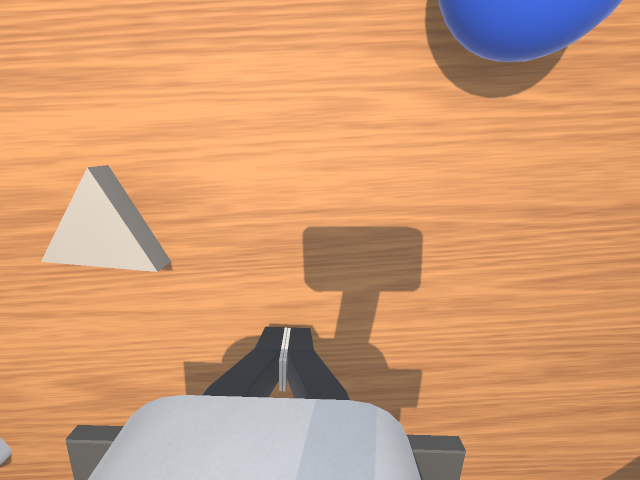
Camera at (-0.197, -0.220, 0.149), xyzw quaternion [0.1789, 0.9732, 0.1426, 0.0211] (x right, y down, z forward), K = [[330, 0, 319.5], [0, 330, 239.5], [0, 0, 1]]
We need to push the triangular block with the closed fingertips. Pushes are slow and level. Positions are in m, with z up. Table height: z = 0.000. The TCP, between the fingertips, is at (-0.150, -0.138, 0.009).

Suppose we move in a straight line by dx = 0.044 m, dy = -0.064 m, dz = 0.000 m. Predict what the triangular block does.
It slides along with almost no turn.
